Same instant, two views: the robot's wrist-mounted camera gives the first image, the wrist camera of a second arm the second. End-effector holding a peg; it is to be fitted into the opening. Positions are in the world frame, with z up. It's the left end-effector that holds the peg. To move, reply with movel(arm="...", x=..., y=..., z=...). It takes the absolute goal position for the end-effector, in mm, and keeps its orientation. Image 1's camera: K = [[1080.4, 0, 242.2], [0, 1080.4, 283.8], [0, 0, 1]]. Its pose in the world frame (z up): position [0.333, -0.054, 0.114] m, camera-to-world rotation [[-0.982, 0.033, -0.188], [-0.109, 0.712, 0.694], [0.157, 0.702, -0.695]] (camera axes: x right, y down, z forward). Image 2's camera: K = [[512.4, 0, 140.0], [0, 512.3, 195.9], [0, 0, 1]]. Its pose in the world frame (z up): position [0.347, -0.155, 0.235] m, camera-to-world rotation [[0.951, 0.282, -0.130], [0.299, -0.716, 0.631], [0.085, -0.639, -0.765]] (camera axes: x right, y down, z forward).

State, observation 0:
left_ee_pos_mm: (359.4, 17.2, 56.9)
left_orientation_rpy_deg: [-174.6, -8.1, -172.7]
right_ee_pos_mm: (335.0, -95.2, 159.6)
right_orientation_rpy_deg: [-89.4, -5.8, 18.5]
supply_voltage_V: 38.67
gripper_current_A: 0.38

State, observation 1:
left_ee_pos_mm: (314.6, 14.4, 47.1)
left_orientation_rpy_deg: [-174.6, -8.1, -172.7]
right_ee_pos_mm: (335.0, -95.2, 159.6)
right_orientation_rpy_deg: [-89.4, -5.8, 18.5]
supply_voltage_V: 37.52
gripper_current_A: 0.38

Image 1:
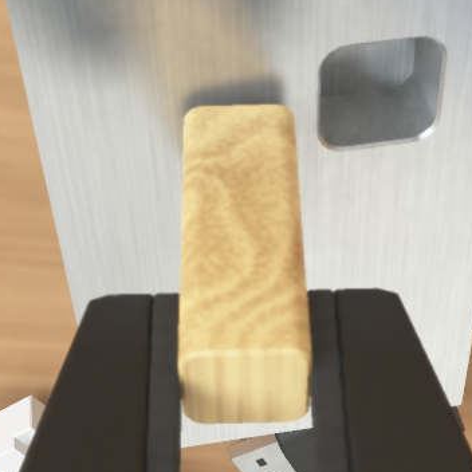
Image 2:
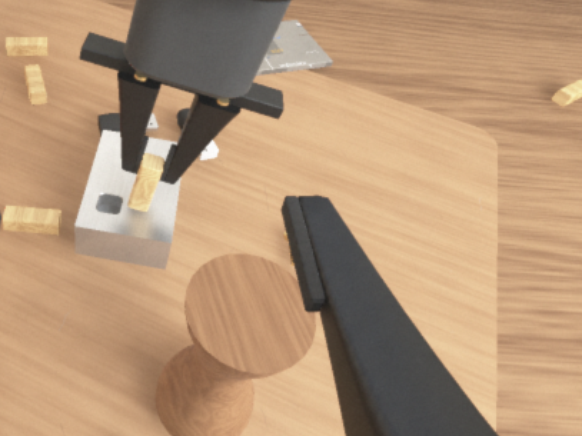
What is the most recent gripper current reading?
0.38 A

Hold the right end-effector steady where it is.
movel(arm="right", x=335.0, y=-95.2, z=159.6)
